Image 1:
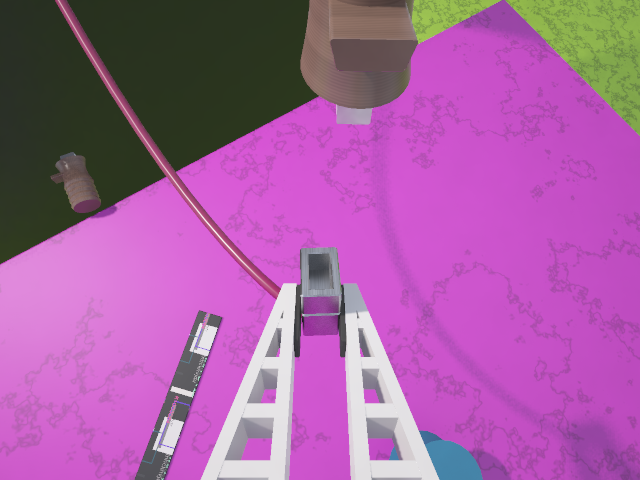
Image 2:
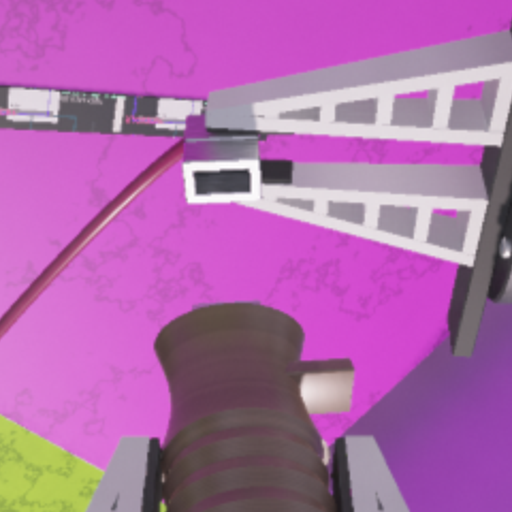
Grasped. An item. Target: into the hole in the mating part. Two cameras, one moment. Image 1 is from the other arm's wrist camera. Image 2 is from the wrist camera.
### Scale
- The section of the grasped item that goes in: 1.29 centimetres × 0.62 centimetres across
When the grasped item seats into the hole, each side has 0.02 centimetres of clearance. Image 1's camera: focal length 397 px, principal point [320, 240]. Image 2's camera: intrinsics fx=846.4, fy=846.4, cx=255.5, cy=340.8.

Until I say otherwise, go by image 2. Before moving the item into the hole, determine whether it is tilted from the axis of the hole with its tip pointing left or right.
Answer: left
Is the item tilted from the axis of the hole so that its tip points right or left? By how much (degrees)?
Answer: left, 4.5 deg
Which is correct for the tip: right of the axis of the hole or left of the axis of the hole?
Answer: right
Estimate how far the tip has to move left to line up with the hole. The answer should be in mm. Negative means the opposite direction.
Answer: +1.2
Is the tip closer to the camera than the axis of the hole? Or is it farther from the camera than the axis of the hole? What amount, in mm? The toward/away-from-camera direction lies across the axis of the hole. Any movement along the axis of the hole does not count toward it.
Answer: closer, 6.0 mm
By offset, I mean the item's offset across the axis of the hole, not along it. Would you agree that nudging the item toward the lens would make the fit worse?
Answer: Yes
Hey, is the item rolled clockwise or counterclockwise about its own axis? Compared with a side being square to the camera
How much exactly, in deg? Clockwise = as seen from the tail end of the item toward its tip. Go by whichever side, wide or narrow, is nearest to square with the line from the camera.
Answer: clockwise, 3.9 deg
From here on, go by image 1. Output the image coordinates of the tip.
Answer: [351, 104]
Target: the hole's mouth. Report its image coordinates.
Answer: [319, 269]
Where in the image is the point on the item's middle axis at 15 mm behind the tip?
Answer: [358, 24]
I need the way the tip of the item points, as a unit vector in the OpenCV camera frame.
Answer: [-0.02, 0.61, 0.79]
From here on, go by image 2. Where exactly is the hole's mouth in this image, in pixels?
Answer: [222, 182]
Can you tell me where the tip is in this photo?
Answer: [226, 313]
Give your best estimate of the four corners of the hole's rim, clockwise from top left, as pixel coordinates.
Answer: [193, 171], [249, 169], [250, 192], [195, 195]
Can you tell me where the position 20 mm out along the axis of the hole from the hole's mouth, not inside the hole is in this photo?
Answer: [221, 232]
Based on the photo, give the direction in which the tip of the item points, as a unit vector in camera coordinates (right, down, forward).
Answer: [-0.10, -0.68, 0.73]
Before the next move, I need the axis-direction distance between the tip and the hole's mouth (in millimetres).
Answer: 54.0 mm
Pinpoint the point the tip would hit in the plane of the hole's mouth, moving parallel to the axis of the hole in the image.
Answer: [227, 160]
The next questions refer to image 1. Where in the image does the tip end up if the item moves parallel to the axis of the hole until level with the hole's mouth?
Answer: [340, 273]
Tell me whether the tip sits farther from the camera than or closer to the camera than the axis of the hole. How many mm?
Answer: closer, 1.1 mm
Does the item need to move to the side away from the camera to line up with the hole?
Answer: Yes
